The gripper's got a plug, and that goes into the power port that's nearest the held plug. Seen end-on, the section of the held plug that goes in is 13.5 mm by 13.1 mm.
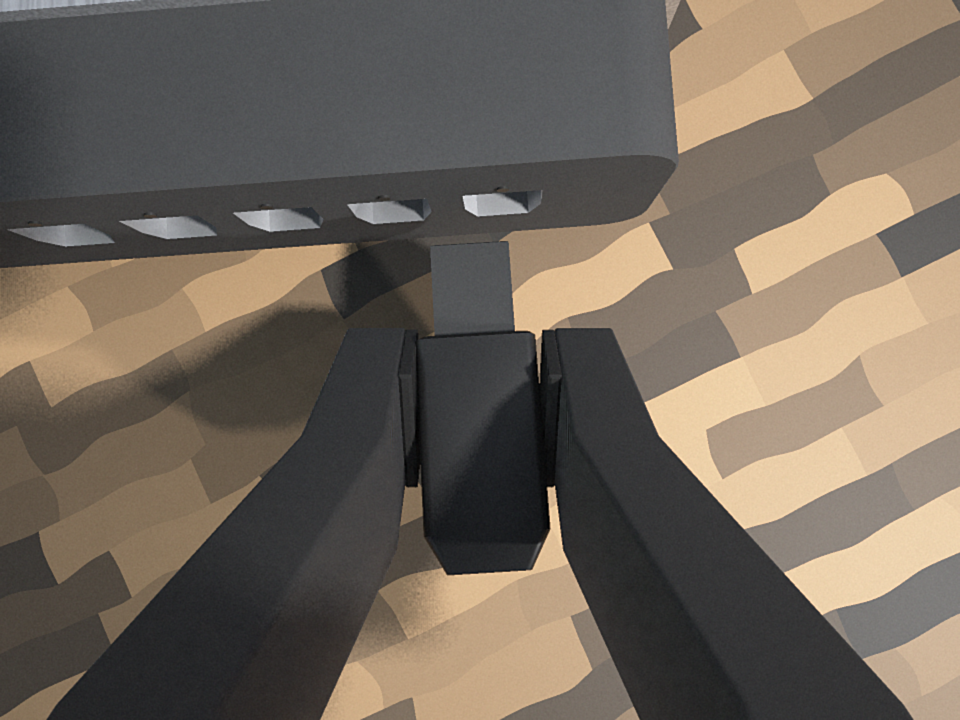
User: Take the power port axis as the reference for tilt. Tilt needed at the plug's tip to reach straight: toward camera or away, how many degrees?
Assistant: Toward, 8.3°

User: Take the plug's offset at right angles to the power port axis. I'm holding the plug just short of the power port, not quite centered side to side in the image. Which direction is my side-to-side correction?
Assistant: Rightward.
